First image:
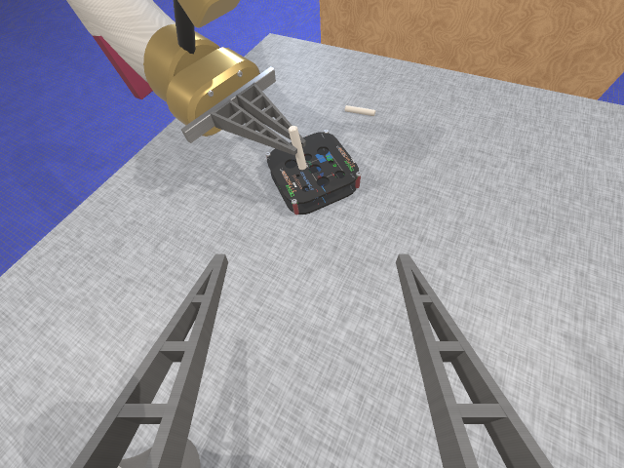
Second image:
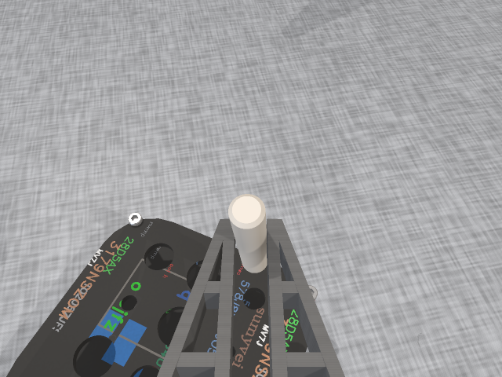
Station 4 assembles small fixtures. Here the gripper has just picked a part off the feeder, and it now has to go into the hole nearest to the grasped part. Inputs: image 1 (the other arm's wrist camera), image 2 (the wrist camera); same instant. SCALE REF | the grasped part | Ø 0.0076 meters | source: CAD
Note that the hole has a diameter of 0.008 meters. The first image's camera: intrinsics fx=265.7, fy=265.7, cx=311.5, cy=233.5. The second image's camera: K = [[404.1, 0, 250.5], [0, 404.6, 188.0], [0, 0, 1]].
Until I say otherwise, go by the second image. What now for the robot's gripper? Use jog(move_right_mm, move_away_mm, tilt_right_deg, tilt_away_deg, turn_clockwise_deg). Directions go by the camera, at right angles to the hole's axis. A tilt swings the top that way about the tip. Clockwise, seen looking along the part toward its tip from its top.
jog(0.0, 0.0, 3, 11, 0)
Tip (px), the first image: (302, 167)
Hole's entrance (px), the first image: (305, 188)
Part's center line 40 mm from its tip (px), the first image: (292, 128)
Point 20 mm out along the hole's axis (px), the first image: (304, 175)
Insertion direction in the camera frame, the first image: [0.07, 0.48, 0.87]
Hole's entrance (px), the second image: (254, 298)
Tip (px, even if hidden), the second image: (254, 260)
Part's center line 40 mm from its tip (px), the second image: (246, 210)
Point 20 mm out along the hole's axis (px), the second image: (254, 275)
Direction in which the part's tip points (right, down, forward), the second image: [0.05, 0.42, 0.91]
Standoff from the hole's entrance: 30.5 mm
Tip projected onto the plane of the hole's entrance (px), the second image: (254, 298)
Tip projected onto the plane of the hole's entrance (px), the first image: (305, 188)
